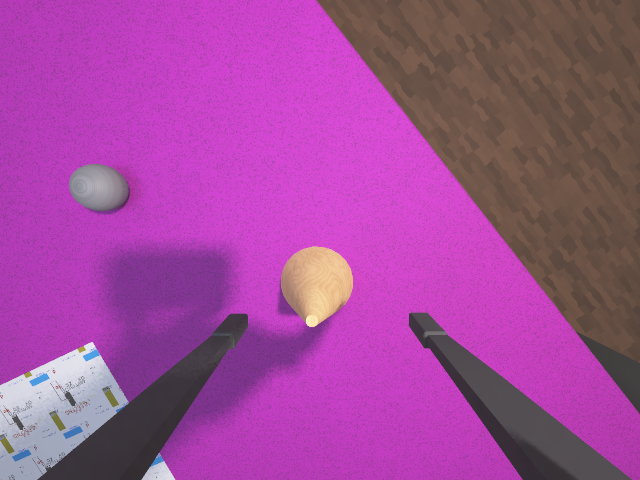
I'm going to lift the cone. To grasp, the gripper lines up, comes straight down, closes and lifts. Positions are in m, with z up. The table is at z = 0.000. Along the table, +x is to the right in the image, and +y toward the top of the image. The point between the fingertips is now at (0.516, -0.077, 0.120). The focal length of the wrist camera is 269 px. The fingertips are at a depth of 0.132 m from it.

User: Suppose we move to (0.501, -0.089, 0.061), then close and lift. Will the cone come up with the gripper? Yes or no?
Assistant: Yes
